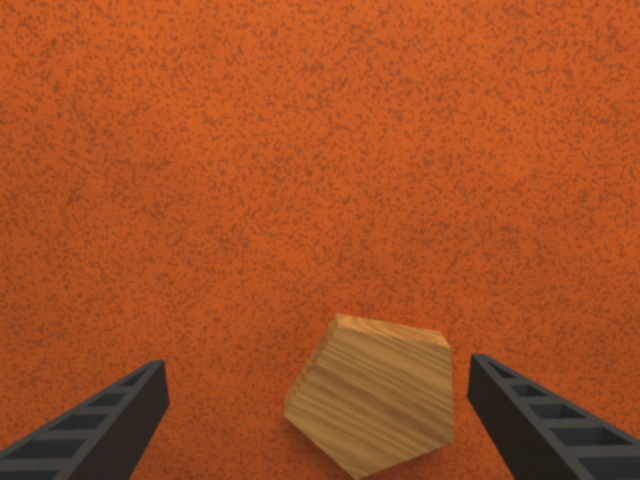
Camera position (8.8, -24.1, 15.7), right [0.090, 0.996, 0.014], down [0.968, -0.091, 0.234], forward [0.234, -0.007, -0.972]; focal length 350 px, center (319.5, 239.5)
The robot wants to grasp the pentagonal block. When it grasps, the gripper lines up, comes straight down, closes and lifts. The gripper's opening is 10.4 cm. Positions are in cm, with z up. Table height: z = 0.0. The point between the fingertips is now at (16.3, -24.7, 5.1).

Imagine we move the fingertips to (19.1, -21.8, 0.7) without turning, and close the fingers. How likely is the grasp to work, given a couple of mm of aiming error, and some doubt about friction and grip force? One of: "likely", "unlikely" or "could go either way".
likely

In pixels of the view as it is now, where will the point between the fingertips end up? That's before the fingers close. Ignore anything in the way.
(382, 369)

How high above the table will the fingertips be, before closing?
0.7 cm
